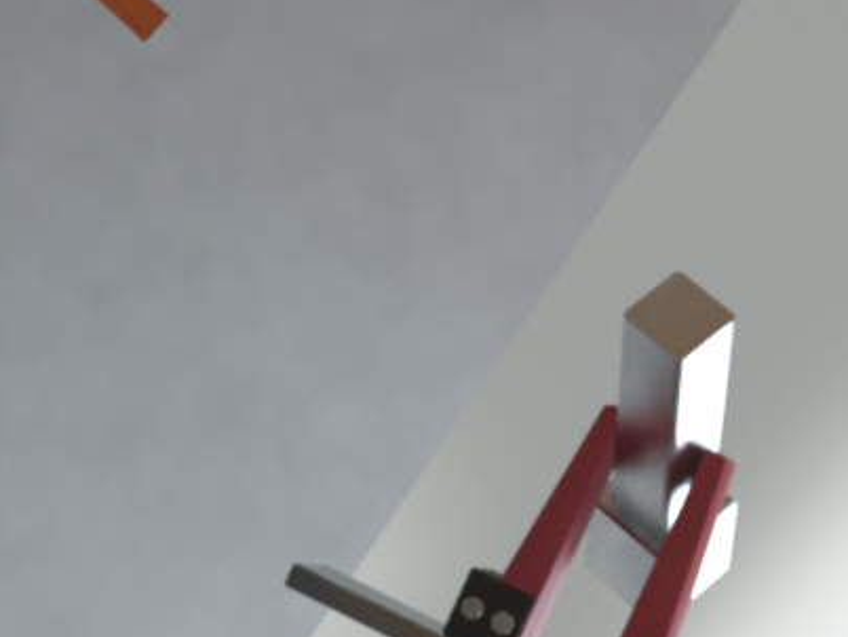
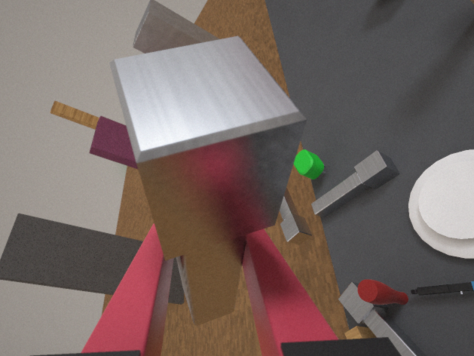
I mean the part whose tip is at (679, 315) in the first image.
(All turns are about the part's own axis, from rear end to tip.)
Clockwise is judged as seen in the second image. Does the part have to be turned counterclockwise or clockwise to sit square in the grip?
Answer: Clockwise
